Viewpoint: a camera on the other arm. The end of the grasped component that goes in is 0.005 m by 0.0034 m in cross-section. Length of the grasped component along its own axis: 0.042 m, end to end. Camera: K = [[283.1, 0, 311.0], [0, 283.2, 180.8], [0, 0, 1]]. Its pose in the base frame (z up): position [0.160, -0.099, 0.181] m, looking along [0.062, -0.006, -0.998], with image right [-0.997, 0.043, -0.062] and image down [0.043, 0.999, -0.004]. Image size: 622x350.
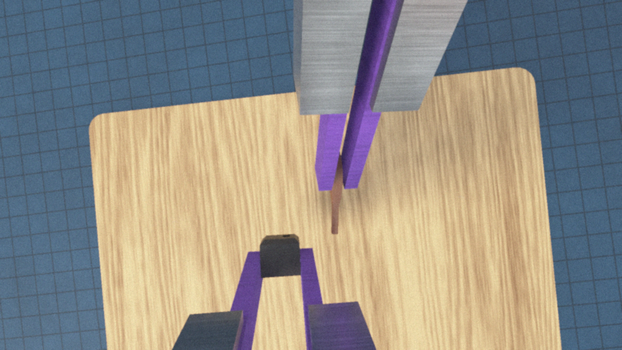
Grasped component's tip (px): (334, 233)
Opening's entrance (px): (286, 235)
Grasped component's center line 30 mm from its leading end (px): (335, 174)
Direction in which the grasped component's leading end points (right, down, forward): [-0.02, 1.00, 0.05]
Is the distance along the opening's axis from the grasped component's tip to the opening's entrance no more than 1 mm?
Yes
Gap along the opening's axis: 0.3 mm
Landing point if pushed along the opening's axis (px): (334, 233)
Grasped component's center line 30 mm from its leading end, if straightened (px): (332, 174)
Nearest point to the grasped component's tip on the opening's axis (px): (286, 235)
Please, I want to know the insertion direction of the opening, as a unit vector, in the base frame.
[0.00, 1.00, -0.02]
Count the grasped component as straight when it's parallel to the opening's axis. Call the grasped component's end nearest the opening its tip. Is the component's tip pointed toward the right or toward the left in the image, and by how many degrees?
Toward the left, 4°
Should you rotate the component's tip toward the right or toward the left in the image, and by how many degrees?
Toward the right, 4°
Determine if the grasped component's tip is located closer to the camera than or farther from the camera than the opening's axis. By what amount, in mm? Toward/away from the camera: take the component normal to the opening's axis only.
Hard to tell from this view: somewhere between 9.0 mm closer and 1.0 mm farther. A closer look or another angle would help.
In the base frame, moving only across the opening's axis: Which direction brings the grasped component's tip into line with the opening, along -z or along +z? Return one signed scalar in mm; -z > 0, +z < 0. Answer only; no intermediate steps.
-1.4
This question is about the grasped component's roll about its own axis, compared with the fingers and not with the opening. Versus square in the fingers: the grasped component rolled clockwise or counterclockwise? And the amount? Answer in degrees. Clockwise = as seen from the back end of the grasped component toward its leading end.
Unclear from this view: somewhere between 36 degrees clockwise and 11 degrees counterclockwise. I'd look again from closer, or from another side.
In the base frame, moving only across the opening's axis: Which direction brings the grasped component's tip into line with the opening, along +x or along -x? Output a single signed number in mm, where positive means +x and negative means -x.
+24.5
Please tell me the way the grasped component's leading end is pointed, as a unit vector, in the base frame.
[0.06, 1.00, -0.06]
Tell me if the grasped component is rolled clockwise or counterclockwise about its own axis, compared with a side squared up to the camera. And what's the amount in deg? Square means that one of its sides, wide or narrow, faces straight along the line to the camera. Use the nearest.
Unclear from this view: probably between 8 degrees clockwise and 40 degrees counterclockwise. I'd look again from closer, or from another side.
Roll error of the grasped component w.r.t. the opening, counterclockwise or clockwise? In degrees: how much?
Can't tell exactly from this view: somewhere between 30 degrees clockwise and 17 degrees counterclockwise. A closer look or another angle would help.
